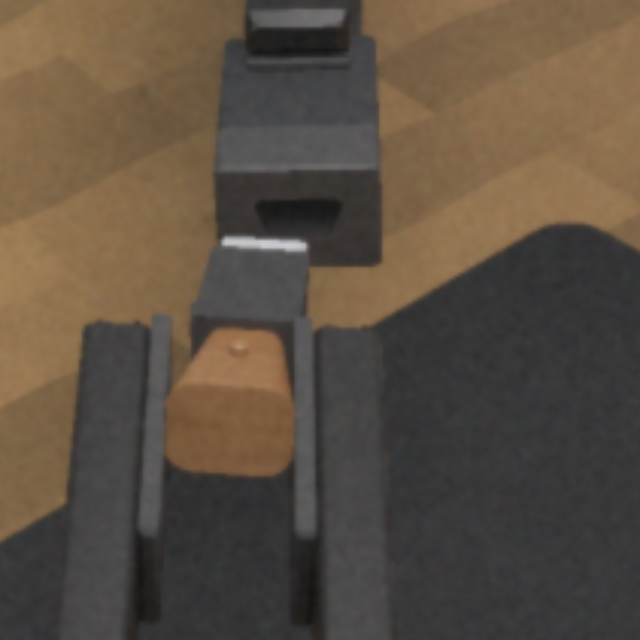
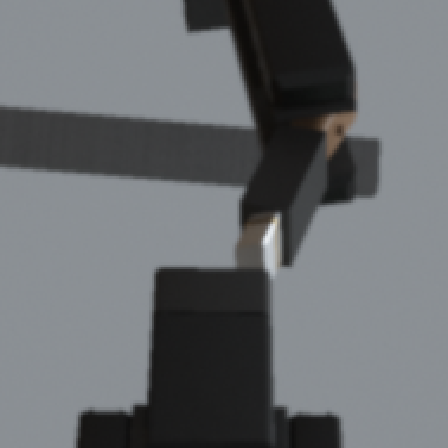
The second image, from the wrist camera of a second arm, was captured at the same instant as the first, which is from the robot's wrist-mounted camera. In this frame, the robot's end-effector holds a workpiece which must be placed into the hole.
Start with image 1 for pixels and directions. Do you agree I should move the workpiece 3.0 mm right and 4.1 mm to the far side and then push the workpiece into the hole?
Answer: Not yet. Tilt the workpiece's rear end 3° right and 17° to the far side, pivoting on its leading end. Roll it 4° counterclockwise, as seen from its rear end. Then make that move, and push it straight in.
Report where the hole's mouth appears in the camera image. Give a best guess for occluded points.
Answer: (298, 219)
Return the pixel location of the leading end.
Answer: (264, 258)
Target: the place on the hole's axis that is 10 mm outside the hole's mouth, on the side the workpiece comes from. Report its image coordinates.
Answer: (297, 284)
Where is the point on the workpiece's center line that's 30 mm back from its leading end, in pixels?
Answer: (236, 394)
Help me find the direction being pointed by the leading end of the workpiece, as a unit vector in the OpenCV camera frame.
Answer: [0.07, -0.20, 0.98]
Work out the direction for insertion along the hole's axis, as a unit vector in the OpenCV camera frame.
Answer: [0.02, -0.49, 0.87]
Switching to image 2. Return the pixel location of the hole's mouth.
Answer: (211, 320)
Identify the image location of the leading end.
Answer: (250, 266)
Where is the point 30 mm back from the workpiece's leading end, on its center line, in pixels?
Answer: (319, 122)
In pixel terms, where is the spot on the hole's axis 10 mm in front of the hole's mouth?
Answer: (212, 257)
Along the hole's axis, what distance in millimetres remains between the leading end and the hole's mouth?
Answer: 11.6 mm
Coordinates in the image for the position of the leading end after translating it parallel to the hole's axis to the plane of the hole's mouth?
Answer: (250, 339)
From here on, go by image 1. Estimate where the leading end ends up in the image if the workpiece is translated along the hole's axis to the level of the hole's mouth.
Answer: (268, 183)
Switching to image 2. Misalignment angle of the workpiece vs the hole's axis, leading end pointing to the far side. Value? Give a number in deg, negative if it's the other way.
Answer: -2
